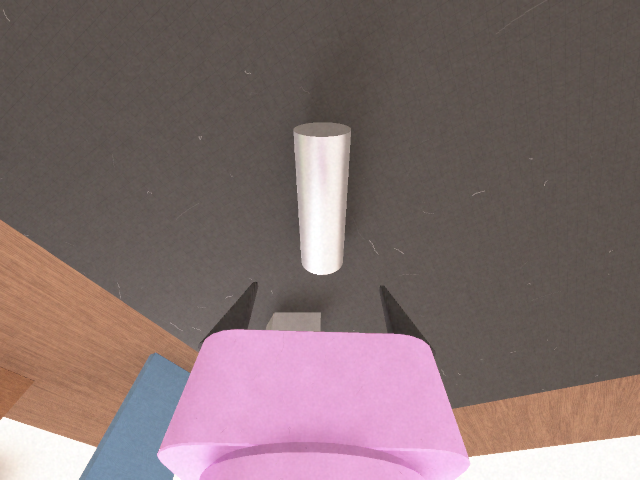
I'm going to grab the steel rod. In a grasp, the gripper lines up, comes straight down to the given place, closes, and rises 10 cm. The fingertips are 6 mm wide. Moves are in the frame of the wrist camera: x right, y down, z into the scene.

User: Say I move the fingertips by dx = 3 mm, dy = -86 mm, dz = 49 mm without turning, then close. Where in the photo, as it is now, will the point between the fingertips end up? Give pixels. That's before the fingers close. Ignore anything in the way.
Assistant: (322, 168)

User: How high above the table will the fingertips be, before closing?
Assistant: 14 mm

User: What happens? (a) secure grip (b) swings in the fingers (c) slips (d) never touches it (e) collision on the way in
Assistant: b

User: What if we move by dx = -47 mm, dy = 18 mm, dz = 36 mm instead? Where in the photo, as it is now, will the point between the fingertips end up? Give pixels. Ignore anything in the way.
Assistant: (256, 301)

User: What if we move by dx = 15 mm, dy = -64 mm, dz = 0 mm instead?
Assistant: (342, 181)

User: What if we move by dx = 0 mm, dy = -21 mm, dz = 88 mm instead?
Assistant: (319, 247)

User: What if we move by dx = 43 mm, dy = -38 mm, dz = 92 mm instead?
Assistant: (364, 230)

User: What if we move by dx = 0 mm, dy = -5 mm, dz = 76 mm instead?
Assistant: (319, 266)

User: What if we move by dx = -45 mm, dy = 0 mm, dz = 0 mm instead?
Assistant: (245, 286)

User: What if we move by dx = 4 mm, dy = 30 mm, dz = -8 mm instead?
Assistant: (325, 340)

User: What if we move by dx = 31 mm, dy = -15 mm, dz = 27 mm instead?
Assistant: (362, 258)
